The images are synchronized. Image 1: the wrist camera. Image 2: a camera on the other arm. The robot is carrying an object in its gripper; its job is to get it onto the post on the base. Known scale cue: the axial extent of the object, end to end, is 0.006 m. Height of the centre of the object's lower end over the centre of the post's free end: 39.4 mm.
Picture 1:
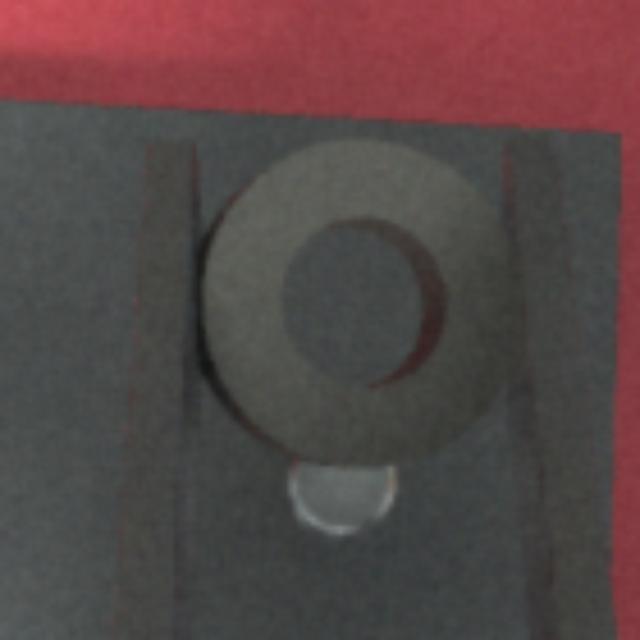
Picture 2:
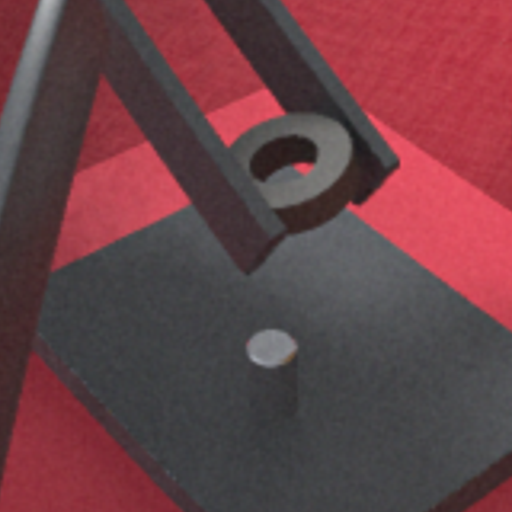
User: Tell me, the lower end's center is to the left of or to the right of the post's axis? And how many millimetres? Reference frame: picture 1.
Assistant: 0.0 mm
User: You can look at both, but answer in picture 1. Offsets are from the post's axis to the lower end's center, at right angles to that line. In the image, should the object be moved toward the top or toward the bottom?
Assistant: Bottom
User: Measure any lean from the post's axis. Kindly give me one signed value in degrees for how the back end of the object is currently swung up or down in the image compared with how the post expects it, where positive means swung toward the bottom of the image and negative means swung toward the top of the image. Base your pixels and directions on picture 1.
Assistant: +7°
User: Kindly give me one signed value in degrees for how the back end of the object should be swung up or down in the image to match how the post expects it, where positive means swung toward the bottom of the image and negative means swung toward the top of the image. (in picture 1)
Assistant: -7°
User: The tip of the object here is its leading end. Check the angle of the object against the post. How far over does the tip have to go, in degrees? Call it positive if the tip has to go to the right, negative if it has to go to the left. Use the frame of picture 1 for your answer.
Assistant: +13°
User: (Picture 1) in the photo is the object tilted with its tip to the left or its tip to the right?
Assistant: left
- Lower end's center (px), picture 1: [343, 308]
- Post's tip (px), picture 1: [342, 479]
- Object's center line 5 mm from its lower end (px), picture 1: [361, 303]
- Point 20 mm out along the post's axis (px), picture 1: [343, 450]
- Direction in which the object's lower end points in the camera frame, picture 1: [-0.19, 0.12, 0.97]
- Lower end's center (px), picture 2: [294, 188]
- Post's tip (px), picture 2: [271, 345]
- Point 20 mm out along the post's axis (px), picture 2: [267, 260]
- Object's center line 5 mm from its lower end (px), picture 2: [285, 164]
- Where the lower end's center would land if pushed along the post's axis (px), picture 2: [298, 367]
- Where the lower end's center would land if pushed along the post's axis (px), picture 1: [341, 395]
